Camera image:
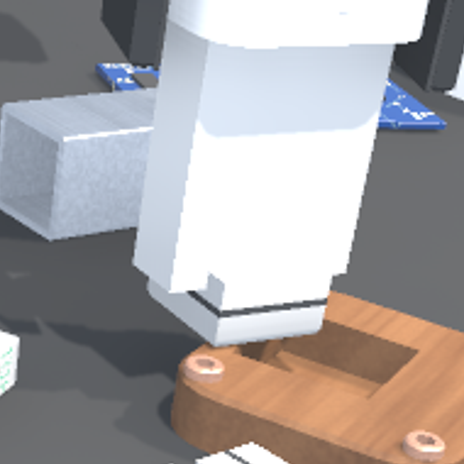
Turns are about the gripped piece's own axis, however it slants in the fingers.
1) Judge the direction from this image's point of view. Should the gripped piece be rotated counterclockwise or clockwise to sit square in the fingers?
clockwise
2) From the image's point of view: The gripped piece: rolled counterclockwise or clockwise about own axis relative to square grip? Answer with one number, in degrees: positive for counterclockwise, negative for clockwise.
18.1
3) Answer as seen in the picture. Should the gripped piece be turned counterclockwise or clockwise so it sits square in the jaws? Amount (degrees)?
18.1 degrees clockwise
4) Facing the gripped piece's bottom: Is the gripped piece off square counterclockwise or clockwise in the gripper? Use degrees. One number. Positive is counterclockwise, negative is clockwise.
-18.1
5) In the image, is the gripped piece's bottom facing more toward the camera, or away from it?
away
